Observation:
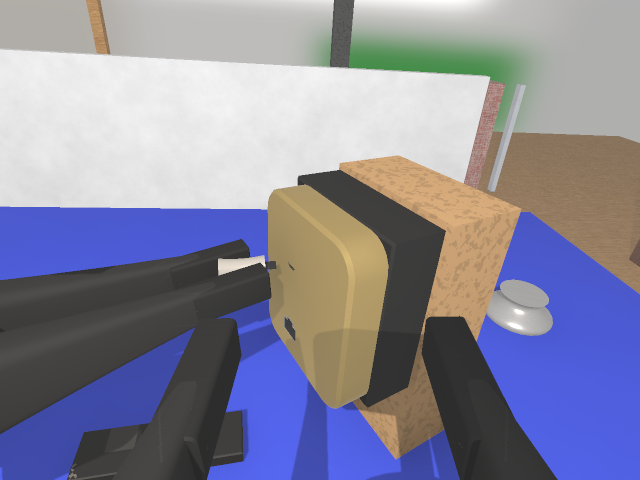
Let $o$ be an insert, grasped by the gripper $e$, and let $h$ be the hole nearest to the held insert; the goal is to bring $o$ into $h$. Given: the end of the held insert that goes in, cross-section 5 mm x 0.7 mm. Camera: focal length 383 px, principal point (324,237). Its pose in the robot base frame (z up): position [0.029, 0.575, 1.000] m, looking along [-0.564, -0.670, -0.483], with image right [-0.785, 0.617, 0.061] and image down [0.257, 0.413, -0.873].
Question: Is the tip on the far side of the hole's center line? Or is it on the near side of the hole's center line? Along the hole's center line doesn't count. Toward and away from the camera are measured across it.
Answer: far side
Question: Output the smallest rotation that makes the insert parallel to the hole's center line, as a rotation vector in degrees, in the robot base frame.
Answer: [0, -1, 19]
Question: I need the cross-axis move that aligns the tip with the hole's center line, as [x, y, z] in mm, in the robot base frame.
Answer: [0.9, 7.2, 2.2]
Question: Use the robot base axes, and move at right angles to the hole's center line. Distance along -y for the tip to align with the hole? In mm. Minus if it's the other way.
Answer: -7.2
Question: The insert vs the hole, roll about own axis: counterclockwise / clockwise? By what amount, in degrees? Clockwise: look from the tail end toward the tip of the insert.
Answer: Can't tell exactly from this view: probably between 37.0° clockwise and 6.0° counterclockwise. I'd look again from closer, or from another side.
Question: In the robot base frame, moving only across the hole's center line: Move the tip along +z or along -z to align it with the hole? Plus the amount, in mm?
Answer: 2.2 mm +z
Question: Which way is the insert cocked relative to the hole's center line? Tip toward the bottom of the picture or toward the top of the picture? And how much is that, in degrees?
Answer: 9.9° down
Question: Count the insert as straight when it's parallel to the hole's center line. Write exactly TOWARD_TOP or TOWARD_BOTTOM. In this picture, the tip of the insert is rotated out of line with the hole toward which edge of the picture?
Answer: TOWARD_BOTTOM
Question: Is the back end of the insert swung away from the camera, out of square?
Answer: Yes
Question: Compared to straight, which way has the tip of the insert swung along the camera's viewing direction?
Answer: Toward the camera
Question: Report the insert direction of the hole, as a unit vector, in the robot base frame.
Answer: [-0.99, 0.13, 0.00]
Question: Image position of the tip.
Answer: (276,265)
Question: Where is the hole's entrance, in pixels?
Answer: (291,267)
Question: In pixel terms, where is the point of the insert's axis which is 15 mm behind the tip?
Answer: (242,268)
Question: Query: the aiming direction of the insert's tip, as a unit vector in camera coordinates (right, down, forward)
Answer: [0.98, -0.07, 0.20]
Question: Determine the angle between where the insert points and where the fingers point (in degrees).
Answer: 19.0
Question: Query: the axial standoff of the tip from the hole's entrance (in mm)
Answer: 4.0
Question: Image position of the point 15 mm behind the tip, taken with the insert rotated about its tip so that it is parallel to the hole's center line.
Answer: (244,273)
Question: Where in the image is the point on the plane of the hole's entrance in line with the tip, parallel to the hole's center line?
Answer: (284,263)
